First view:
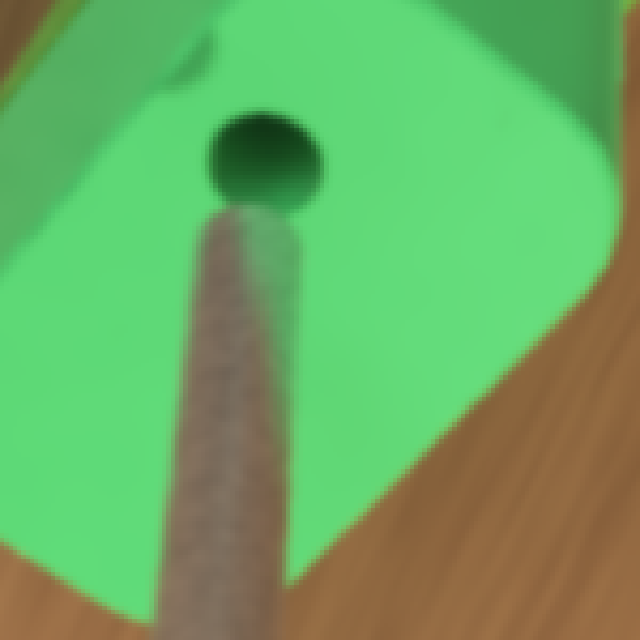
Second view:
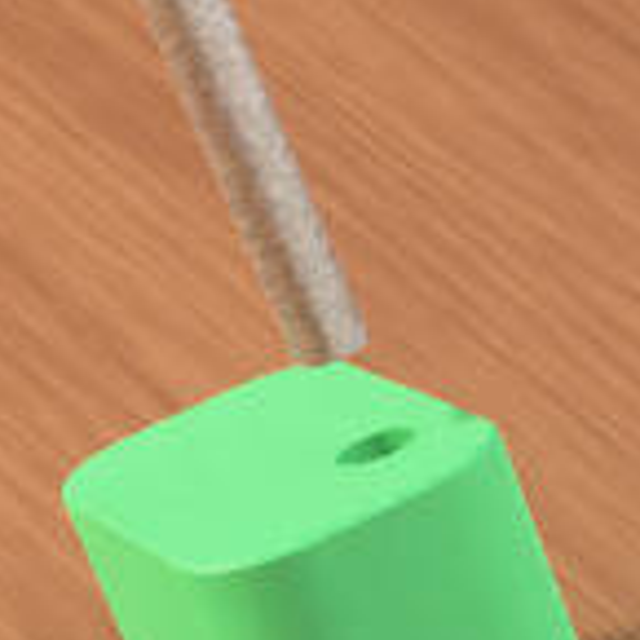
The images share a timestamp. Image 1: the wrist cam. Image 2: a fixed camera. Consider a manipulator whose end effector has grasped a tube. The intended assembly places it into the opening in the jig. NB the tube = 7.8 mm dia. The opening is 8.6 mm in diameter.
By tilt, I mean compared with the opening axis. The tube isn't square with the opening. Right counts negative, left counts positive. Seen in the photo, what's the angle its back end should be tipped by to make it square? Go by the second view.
-2°

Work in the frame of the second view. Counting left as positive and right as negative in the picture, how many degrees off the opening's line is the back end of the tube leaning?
2°

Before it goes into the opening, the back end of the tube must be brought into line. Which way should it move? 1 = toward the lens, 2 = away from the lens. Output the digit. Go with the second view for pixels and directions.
2
